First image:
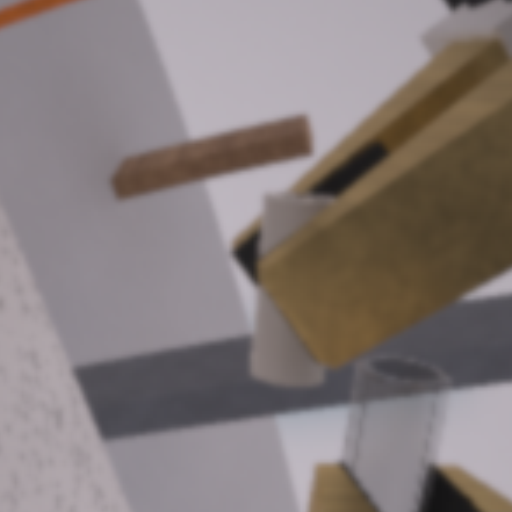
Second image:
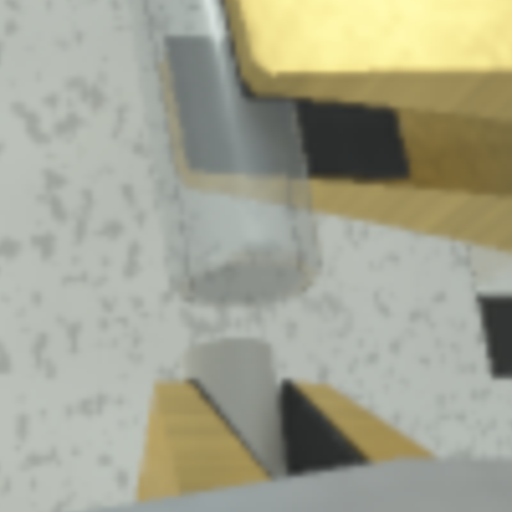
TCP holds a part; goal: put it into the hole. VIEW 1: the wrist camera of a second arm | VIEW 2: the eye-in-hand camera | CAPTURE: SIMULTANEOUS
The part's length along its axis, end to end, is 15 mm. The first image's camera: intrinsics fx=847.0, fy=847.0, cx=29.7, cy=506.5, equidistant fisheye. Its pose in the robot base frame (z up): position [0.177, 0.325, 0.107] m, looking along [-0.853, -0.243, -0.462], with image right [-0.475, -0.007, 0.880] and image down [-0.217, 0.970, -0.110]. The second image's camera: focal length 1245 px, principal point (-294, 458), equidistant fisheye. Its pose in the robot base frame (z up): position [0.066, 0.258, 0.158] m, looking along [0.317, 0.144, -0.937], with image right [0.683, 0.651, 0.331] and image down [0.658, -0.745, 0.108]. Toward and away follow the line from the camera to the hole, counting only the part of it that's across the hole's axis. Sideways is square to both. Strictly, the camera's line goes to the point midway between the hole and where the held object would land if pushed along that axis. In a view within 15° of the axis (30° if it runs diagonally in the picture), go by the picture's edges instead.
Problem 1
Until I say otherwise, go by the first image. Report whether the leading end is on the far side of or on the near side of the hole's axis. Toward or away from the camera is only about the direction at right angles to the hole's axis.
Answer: near side
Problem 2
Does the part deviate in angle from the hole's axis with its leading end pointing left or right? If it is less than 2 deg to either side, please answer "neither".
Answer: neither
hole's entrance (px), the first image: (404, 369)
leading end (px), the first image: (286, 374)
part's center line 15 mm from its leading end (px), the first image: (302, 198)
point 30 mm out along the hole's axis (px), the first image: (437, 42)
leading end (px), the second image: (226, 352)
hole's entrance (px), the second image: (247, 283)
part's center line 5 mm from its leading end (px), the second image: (234, 424)
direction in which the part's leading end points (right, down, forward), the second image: [-0.01, -0.98, 0.21]
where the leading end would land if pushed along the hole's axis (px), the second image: (226, 349)
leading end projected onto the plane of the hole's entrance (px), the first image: (286, 376)
